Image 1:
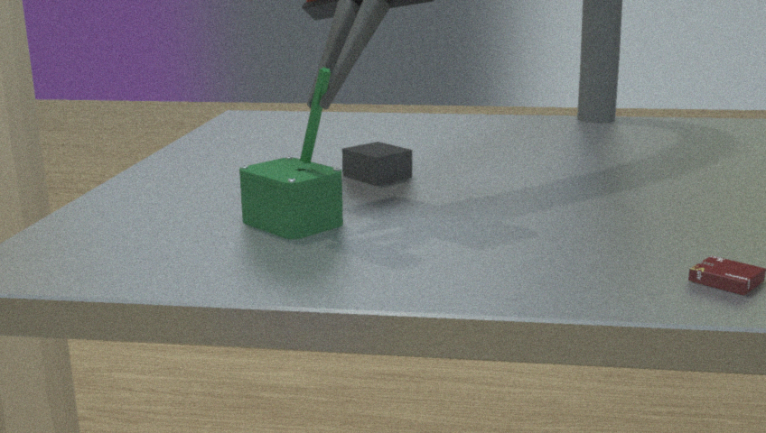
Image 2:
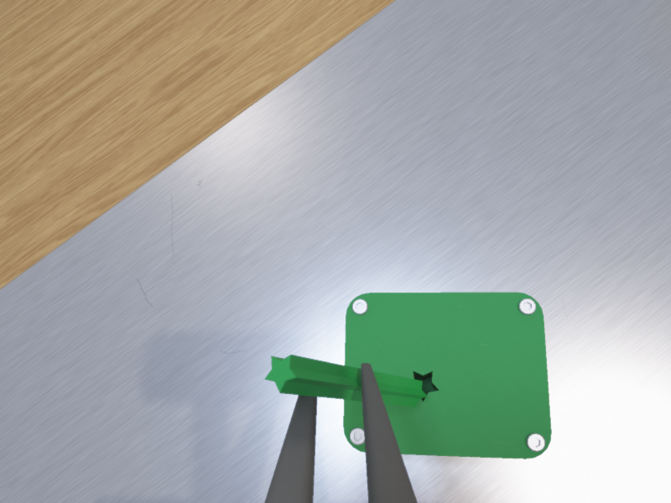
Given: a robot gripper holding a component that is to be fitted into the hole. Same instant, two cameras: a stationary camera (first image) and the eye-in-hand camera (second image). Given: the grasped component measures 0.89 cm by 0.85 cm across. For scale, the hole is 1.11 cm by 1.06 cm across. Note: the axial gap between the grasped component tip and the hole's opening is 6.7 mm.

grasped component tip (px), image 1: (305,161)
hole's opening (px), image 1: (300,169)
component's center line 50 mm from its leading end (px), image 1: (317,105)
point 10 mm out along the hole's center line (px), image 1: (300,157)
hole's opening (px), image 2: (422,384)
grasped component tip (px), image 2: (415,392)
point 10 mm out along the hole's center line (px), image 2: (422,383)
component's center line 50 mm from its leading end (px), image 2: (344,381)
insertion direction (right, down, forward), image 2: [0.16, 0.27, 0.95]
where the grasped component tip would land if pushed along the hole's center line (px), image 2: (415,393)
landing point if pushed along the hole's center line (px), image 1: (305,169)
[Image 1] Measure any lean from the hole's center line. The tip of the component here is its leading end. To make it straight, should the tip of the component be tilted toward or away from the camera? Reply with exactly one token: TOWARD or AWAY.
TOWARD
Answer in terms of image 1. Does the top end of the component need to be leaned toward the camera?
No
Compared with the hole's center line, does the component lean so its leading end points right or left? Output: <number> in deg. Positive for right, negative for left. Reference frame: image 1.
-12.4
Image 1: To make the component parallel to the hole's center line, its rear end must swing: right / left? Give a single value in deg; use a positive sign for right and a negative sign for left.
-12.4
